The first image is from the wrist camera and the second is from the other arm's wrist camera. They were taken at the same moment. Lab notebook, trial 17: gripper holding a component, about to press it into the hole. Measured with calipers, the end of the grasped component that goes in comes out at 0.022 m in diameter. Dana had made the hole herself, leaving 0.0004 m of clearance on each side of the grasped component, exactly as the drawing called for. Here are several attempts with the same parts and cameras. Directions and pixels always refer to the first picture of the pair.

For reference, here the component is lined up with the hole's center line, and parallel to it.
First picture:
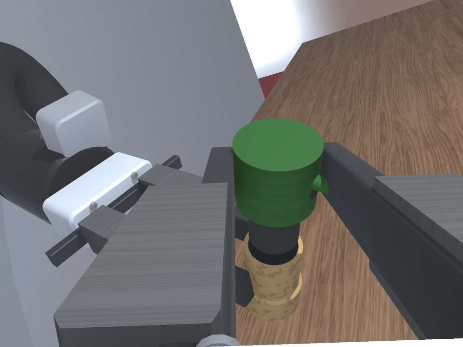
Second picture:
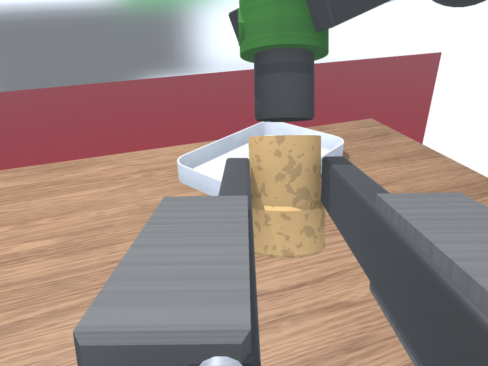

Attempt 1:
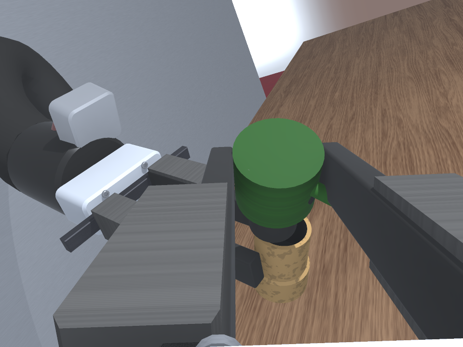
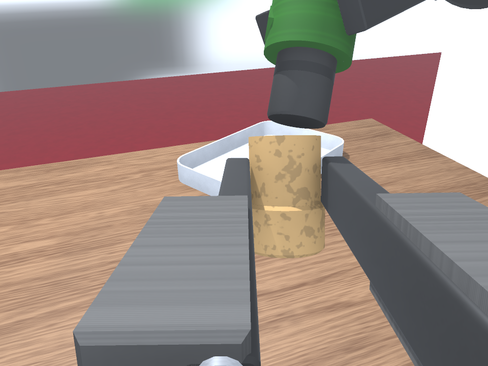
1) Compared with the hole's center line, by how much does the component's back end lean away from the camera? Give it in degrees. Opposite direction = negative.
-13
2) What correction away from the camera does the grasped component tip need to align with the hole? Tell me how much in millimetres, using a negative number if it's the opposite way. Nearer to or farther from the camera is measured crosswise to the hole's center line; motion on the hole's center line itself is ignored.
2.1
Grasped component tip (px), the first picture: [272, 222]
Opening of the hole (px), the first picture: [282, 226]
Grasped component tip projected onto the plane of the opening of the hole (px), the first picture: [272, 229]
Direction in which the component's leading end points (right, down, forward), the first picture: [0.05, 0.60, 0.80]

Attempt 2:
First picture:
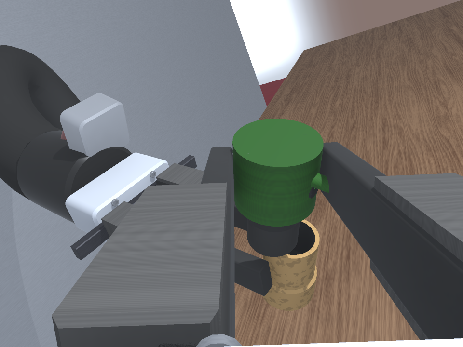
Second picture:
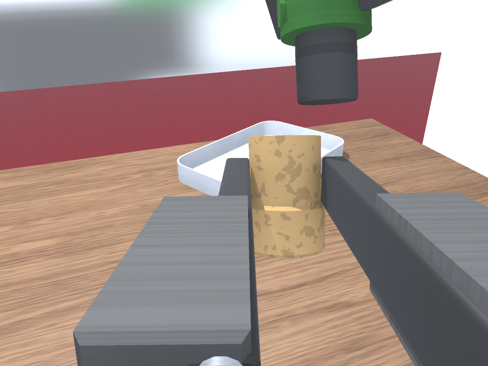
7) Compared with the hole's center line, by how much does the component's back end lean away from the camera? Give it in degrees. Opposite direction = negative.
2
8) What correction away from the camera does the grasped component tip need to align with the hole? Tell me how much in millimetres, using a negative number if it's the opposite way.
13.3
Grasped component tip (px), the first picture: [272, 238]
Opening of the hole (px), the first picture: [291, 236]
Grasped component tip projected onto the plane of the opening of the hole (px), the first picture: [271, 256]
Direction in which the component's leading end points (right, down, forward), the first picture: [0.03, 0.80, 0.60]

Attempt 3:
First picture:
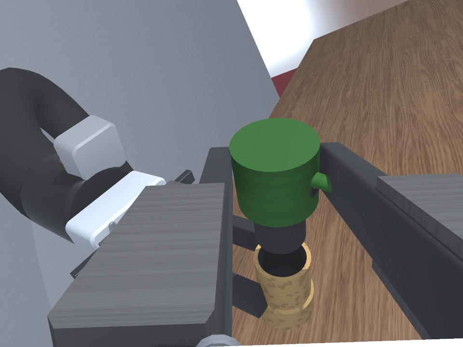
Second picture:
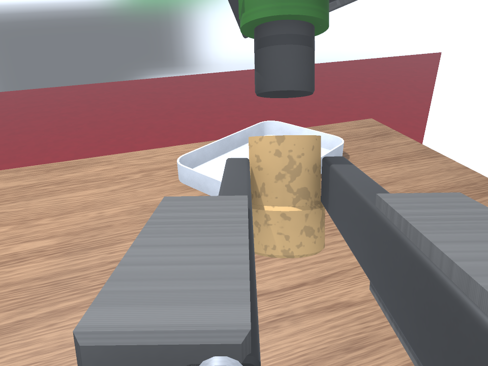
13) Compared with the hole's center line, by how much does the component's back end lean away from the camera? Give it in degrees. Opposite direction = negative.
0
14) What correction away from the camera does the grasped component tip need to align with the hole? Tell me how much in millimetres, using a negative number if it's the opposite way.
0.2
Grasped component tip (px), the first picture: [280, 235]
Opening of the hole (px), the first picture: [282, 256]
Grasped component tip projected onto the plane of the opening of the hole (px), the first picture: [282, 256]
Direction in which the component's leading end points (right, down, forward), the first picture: [0.13, 0.76, 0.64]

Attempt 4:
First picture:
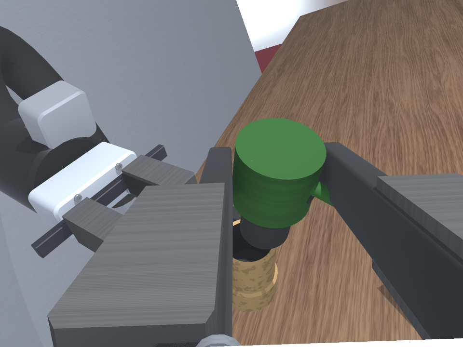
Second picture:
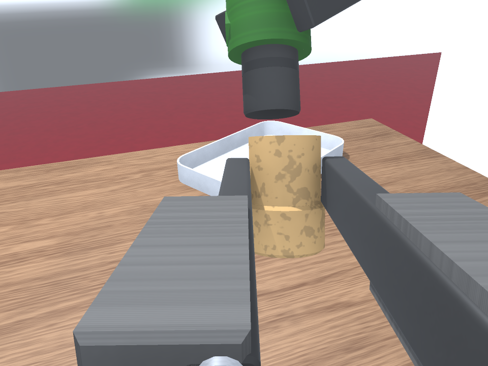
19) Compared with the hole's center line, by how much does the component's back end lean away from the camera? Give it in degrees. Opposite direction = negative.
-2
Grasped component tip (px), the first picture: [263, 229]
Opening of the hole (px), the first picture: [248, 240]
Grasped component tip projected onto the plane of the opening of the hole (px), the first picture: [263, 240]
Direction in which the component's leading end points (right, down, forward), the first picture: [-0.06, 0.69, 0.72]

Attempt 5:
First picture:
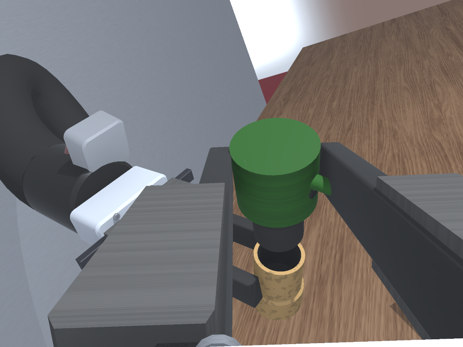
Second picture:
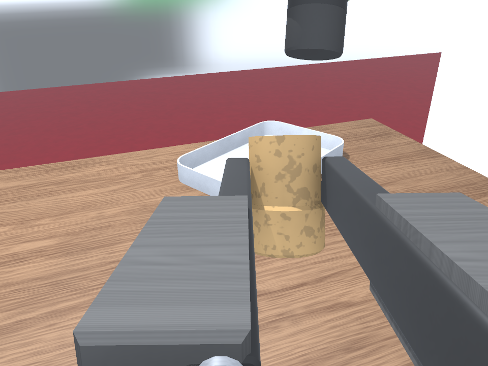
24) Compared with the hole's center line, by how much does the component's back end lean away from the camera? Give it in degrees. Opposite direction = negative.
-3
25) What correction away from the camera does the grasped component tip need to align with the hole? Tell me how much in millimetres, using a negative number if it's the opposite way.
12.6
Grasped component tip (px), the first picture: [278, 232]
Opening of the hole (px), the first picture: [279, 253]
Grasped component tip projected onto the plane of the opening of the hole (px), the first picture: [276, 273]
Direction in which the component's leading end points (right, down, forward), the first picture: [0.11, 0.73, 0.68]
